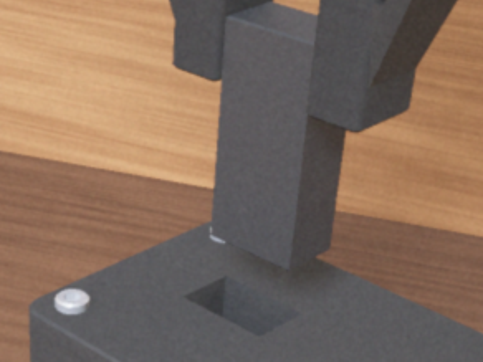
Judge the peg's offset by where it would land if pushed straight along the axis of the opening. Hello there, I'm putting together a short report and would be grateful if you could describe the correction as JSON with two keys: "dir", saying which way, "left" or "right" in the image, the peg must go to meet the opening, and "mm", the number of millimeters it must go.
{"dir": "left", "mm": 3.0}
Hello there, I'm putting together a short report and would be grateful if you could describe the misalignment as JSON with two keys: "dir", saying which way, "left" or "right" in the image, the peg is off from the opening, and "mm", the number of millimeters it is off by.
{"dir": "right", "mm": 3.0}
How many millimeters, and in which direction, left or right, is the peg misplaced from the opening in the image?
3.0 mm, right
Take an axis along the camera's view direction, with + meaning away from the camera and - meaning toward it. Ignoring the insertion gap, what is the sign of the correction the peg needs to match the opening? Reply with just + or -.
-
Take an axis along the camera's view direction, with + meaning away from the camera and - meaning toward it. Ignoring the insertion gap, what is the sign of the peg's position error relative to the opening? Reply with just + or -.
+
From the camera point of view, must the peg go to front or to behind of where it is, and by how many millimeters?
To front, 3.4 mm
